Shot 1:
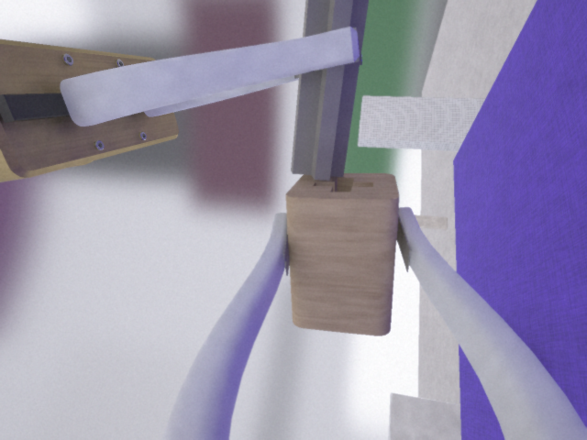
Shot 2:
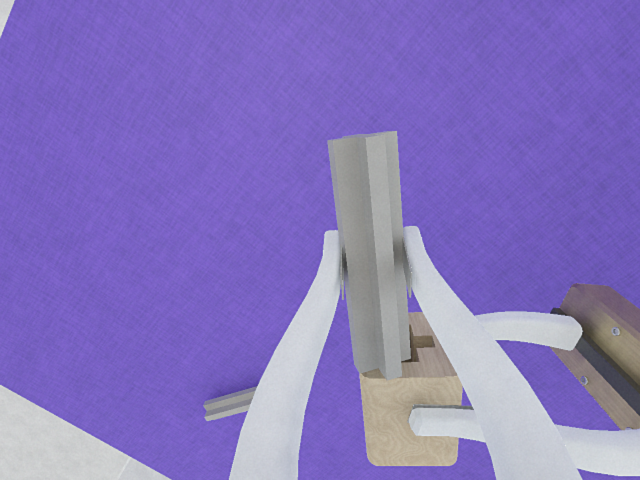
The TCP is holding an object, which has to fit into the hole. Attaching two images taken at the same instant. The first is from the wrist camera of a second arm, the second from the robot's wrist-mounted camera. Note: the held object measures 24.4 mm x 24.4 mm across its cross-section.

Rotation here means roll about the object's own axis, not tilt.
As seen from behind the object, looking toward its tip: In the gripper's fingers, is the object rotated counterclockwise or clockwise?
Counterclockwise
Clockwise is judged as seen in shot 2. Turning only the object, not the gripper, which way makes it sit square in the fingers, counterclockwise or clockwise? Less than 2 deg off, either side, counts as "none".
Clockwise
